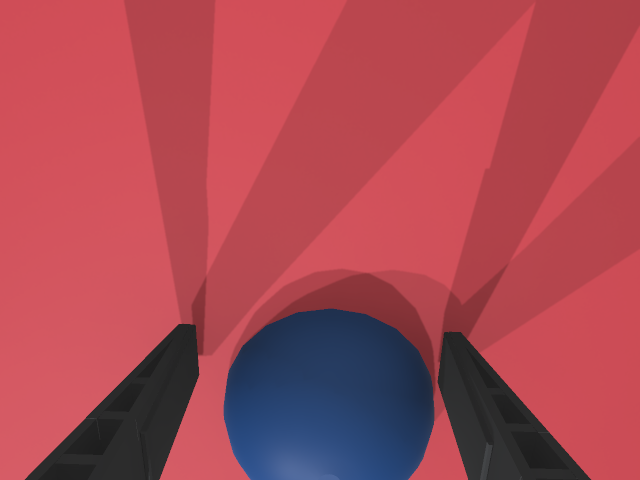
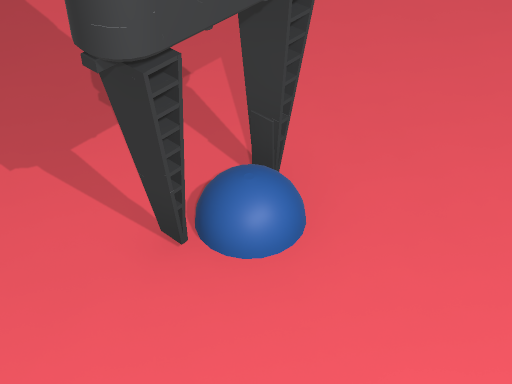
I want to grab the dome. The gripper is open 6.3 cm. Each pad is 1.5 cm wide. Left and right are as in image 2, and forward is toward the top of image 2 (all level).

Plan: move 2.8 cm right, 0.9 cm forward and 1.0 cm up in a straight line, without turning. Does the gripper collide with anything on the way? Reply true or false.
true
